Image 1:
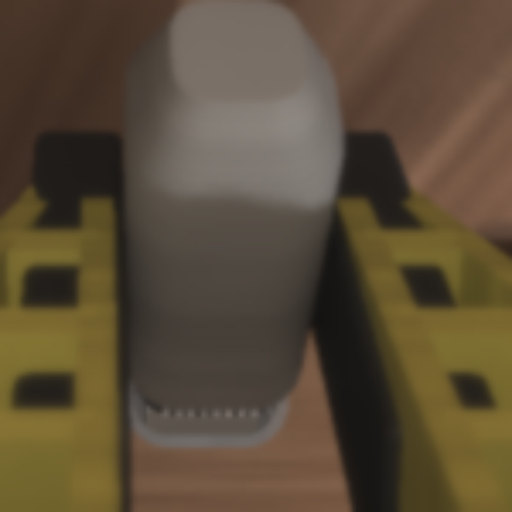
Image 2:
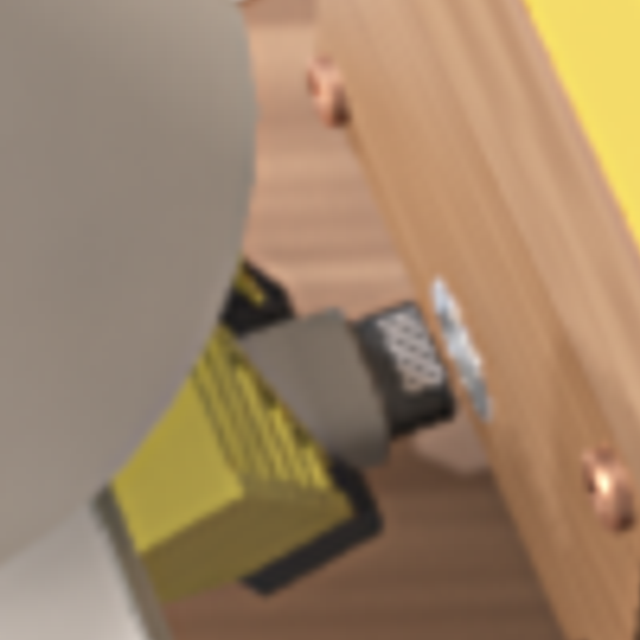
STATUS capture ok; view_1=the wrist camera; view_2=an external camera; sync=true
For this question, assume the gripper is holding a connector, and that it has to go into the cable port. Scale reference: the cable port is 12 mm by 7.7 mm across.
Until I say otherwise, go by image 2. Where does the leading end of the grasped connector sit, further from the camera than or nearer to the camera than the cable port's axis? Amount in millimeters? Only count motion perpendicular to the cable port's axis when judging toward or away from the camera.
0 mm

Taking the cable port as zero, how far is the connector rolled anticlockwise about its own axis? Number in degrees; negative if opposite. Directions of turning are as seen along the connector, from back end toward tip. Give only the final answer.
0
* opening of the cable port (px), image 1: (203, 387)
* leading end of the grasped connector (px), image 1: (206, 371)
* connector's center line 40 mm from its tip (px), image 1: (236, 67)
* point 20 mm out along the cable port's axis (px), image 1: (216, 258)
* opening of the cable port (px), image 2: (461, 351)
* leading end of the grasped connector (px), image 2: (434, 359)
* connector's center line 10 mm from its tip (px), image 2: (331, 394)
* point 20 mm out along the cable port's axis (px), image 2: (255, 422)
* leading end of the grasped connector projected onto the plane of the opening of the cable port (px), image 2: (461, 350)
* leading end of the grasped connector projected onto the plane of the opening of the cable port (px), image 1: (205, 387)
